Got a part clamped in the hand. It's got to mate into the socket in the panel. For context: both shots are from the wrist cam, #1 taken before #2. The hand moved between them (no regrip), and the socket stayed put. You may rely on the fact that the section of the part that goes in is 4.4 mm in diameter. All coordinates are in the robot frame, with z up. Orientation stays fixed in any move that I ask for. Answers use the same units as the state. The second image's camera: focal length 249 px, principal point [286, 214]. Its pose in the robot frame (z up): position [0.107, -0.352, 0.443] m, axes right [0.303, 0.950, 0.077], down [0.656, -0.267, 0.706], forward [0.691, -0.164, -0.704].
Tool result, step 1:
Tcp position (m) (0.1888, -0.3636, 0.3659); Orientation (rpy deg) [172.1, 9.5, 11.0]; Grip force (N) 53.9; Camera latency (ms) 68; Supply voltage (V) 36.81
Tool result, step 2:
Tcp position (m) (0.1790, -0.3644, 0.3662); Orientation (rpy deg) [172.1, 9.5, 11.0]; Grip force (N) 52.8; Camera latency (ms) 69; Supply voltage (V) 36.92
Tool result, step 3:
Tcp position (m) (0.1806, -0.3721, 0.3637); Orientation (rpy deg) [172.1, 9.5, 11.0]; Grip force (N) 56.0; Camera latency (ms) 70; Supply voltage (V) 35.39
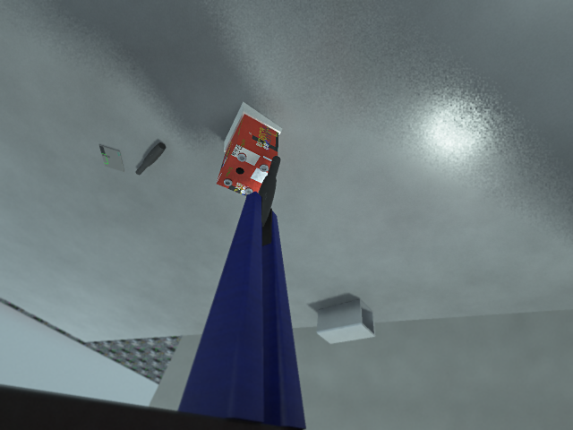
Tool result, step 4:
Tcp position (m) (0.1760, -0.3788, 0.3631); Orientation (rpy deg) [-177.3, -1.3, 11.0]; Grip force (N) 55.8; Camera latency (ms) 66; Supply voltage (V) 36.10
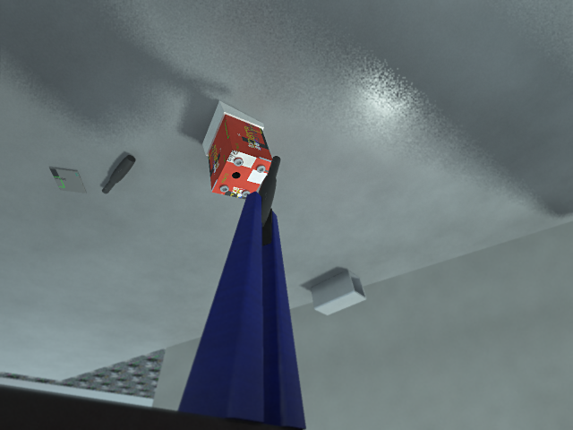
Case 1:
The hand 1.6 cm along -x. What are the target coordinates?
(0.1600, -0.3788, 0.3631)

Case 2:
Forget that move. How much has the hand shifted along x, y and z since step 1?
(-0.0128, -0.0152, -0.0028)
